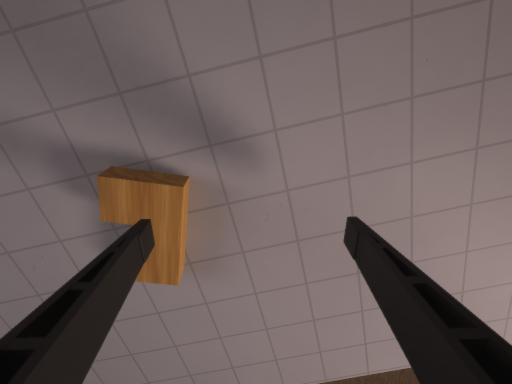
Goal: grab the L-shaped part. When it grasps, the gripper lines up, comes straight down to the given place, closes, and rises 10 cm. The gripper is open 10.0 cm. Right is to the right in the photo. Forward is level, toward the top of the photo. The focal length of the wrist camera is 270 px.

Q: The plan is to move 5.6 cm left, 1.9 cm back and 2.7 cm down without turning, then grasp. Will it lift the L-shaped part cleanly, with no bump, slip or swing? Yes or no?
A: Yes

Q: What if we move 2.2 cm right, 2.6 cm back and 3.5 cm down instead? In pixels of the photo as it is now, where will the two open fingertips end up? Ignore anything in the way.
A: [208, 237] and [355, 235]
